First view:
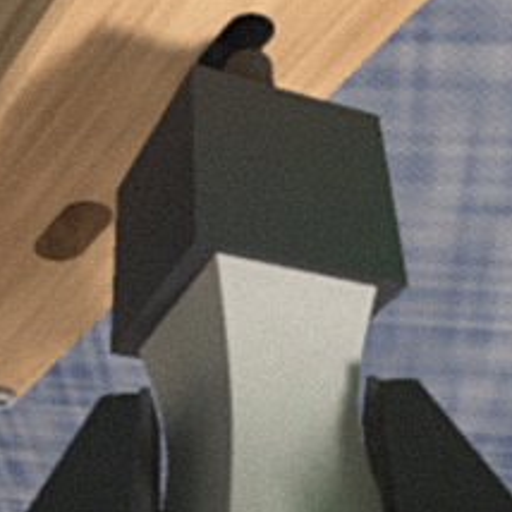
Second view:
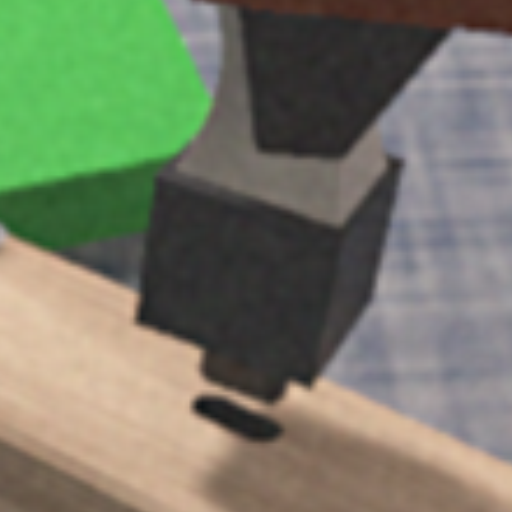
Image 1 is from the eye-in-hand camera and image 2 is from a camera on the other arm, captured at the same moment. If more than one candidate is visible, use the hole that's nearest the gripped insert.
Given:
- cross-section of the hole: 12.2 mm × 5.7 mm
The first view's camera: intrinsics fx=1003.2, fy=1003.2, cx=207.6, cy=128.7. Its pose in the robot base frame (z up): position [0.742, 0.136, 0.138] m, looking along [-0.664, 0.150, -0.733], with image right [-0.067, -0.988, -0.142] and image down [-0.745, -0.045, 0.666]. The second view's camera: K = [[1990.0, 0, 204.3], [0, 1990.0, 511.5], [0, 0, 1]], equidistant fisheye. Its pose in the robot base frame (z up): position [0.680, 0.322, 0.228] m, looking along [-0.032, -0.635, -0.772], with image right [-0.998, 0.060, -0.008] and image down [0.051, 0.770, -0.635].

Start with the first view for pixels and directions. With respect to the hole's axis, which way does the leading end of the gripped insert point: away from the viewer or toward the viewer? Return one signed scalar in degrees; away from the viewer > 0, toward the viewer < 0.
0

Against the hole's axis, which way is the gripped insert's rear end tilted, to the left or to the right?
Left

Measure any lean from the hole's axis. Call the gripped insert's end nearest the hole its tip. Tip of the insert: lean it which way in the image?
Left

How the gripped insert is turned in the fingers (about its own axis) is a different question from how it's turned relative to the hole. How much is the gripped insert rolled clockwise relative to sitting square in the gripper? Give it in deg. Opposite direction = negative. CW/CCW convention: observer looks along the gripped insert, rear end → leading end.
27

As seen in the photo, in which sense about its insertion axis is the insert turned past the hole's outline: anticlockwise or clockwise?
anticlockwise

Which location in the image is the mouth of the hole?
(234, 48)

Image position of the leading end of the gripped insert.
(238, 80)

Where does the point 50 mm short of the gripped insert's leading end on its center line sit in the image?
(262, 502)

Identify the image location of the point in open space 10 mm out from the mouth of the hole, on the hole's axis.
(241, 109)

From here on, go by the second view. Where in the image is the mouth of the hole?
(236, 417)

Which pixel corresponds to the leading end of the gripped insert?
(242, 383)

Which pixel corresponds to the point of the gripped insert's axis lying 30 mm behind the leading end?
(280, 182)

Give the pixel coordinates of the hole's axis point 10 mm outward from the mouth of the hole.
(247, 353)

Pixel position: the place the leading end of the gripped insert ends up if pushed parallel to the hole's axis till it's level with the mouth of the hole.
(236, 417)

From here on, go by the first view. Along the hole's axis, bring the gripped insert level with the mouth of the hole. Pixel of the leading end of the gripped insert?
(234, 48)
